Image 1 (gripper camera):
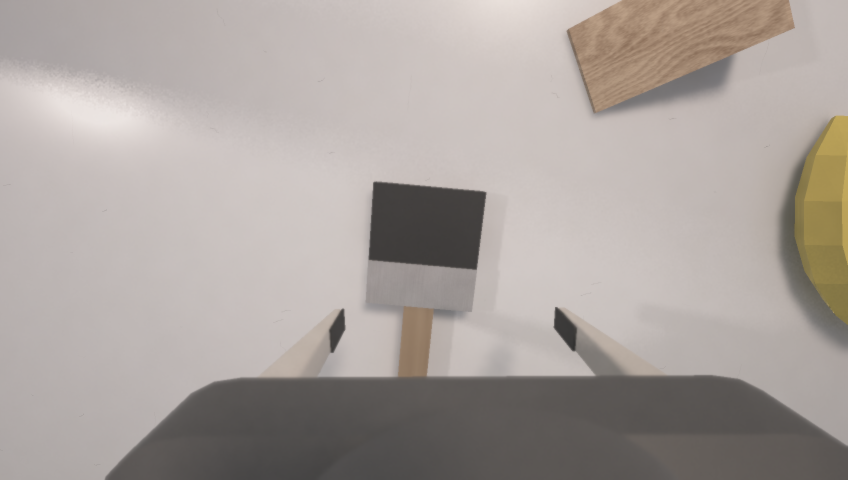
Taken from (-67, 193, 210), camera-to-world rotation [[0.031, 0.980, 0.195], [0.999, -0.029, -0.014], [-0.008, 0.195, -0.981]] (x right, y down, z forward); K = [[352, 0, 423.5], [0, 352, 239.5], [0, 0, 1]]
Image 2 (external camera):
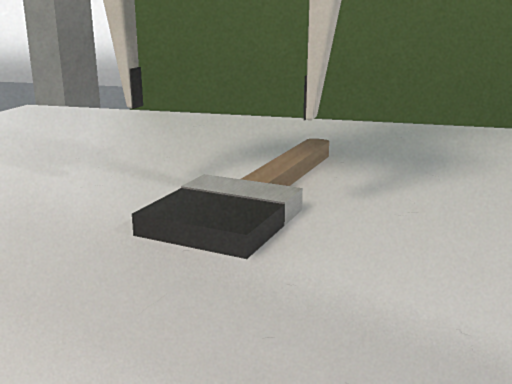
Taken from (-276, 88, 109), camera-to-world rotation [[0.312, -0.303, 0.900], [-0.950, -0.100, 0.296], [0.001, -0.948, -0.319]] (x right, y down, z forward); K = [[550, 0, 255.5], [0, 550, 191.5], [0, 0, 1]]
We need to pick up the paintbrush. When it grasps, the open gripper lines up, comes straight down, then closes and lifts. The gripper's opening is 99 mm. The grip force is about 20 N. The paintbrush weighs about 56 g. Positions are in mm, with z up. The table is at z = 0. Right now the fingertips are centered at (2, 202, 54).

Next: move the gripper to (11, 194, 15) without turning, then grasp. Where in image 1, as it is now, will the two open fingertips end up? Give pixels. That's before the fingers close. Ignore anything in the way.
(347, 306) and (516, 305)

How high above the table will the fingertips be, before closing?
15 mm

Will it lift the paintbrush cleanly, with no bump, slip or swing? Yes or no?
No
